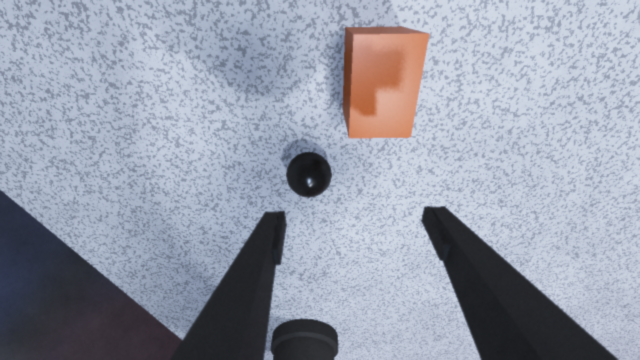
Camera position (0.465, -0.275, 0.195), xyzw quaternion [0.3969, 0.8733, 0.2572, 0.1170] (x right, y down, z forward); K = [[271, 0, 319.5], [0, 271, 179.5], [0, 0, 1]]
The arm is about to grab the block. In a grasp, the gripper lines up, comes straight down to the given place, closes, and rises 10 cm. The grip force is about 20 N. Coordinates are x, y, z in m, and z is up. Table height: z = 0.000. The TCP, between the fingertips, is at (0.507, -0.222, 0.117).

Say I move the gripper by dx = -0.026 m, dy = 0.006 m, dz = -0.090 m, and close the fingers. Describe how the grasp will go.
It's held firmly, and lifts cleanly.
